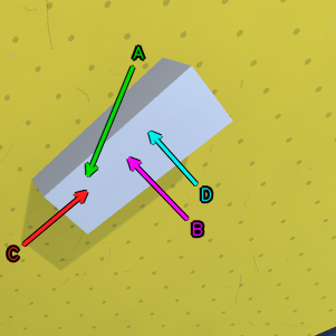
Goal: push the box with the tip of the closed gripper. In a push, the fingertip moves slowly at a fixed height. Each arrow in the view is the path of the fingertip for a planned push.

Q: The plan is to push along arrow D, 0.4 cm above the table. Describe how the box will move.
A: It slides, and turns counterclockwise by about 25° (seen from above).
